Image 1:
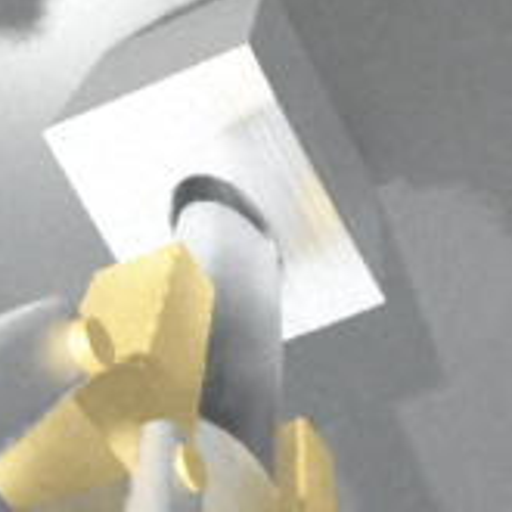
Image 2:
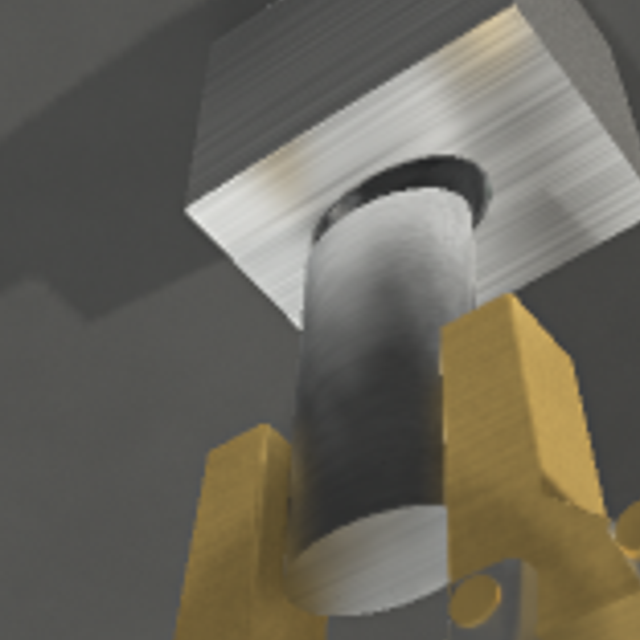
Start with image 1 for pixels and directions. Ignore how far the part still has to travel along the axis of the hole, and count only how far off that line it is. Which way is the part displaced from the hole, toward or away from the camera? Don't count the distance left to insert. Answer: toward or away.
away
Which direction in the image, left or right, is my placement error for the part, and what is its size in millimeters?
Right, 1.4 mm
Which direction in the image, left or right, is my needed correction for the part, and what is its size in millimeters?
Left, 1.4 mm
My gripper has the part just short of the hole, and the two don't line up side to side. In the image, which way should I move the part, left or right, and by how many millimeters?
Left, 1.4 mm
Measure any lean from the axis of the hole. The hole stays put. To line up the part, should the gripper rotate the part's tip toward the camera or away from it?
Rotate the tip 2° away from the camera.
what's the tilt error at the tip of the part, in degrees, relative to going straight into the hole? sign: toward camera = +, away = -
+2°
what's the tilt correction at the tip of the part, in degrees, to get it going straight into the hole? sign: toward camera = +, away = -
-2°
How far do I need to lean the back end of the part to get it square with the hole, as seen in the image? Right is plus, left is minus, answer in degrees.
-3°
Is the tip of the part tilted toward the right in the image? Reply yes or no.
no
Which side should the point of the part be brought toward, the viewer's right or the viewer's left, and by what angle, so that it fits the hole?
The viewer's right, 3°
